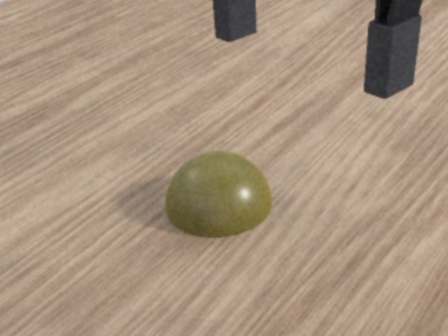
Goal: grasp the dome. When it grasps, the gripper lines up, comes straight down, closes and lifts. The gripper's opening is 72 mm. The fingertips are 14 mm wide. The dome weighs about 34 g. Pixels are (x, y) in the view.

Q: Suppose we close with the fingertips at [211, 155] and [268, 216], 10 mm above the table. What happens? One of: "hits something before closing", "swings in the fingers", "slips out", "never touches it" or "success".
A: success
